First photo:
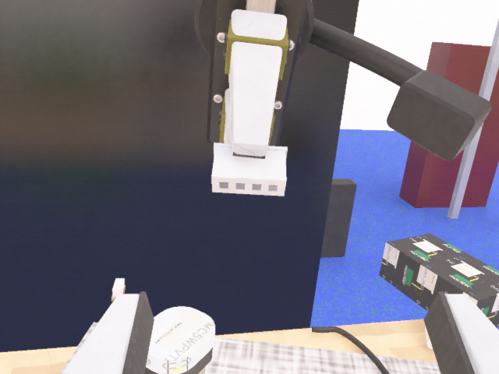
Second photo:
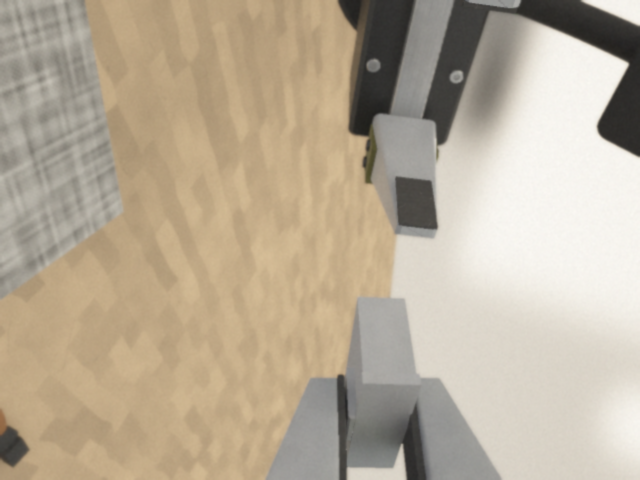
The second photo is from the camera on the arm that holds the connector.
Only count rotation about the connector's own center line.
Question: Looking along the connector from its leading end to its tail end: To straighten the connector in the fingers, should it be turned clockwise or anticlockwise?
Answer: clockwise
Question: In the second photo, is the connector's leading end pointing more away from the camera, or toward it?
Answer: away
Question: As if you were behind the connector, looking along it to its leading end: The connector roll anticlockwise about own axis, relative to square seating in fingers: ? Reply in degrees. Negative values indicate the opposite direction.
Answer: -4
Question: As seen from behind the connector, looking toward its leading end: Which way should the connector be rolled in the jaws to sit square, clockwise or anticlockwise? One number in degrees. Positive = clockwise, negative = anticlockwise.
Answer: -4
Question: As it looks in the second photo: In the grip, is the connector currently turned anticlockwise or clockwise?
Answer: clockwise
